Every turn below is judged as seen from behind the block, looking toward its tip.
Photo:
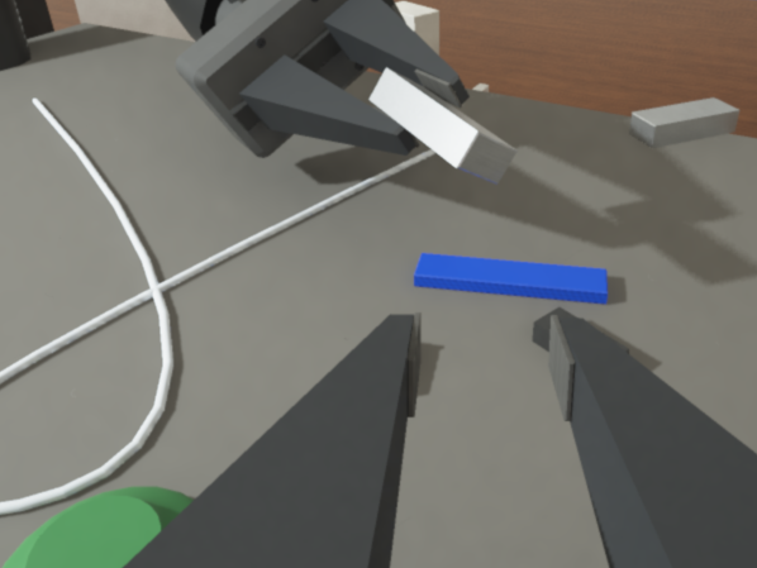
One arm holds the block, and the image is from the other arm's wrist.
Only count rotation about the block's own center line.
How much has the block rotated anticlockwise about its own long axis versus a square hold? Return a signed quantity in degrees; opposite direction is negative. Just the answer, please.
-27
